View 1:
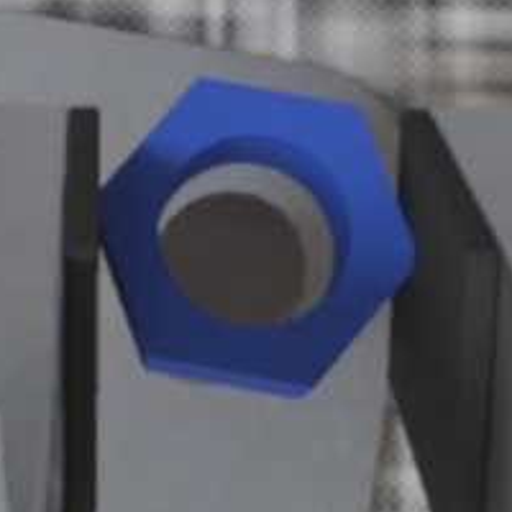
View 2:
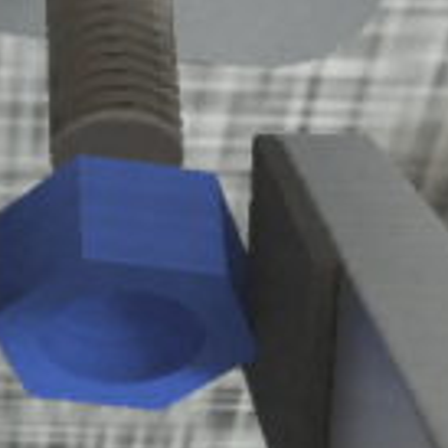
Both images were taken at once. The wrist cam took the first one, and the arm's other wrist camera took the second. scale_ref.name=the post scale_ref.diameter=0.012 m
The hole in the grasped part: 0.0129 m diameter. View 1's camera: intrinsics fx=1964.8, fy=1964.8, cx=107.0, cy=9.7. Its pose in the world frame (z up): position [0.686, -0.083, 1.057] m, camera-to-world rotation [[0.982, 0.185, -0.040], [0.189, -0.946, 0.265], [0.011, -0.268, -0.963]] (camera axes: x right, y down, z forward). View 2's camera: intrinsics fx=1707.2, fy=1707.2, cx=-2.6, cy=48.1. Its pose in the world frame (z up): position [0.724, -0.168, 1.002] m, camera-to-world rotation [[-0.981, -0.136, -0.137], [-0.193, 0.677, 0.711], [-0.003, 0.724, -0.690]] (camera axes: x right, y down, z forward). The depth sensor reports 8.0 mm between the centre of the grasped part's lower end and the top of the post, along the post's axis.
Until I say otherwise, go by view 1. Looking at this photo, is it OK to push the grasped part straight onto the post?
Yes. It's lined up and straight, so guide it straight on.
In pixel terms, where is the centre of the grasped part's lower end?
[243, 251]
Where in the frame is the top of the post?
[230, 265]
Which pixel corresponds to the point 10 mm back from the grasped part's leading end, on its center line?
[255, 229]
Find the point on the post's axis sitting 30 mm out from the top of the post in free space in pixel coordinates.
[265, 195]
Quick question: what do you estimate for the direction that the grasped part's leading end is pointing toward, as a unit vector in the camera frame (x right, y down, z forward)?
[-0.01, 0.27, 0.96]
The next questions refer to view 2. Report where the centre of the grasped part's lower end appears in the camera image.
[117, 234]
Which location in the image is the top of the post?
[117, 160]
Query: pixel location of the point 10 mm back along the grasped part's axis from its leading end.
[123, 337]
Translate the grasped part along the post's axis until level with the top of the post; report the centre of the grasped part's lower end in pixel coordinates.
[113, 159]
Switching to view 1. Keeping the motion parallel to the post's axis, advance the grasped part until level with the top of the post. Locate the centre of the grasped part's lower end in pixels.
[235, 267]
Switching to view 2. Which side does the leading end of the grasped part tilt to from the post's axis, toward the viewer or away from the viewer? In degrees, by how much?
0.0°
